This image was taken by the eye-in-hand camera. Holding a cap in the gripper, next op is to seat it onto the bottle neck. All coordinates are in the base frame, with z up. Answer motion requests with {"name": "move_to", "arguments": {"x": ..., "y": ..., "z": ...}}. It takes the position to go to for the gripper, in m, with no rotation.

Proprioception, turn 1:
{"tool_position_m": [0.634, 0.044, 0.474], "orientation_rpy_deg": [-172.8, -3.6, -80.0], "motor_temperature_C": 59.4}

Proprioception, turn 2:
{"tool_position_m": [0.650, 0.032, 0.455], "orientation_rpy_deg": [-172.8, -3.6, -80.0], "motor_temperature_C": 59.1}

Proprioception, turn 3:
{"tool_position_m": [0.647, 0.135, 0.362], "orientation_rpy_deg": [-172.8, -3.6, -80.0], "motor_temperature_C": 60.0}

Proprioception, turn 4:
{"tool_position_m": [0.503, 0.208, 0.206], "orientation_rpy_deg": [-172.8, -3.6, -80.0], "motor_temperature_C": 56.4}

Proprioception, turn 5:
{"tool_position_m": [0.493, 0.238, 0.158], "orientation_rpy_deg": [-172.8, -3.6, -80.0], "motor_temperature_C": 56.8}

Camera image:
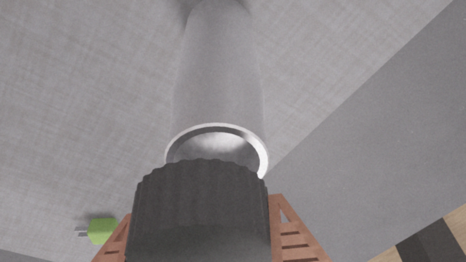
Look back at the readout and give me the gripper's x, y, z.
[0.493, 0.238, 0.158]
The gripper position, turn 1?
[0.634, 0.044, 0.474]
